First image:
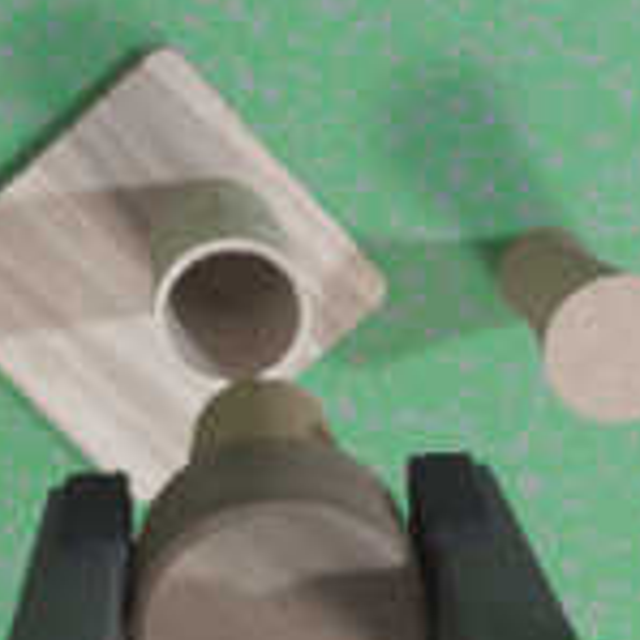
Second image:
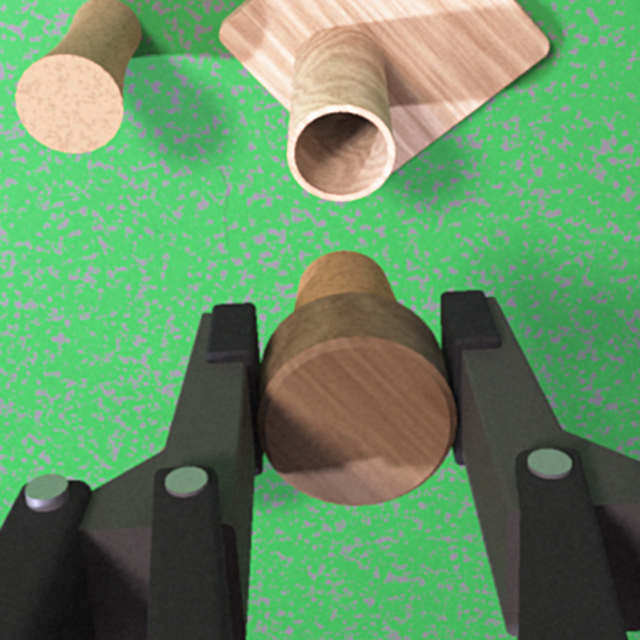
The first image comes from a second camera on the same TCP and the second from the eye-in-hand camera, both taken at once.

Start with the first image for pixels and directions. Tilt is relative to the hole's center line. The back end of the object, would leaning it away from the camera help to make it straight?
No

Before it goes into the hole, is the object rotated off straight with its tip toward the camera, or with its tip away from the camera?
It's rotated with its tip toward the camera.

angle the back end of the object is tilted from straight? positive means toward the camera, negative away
-6°

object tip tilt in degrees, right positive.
3
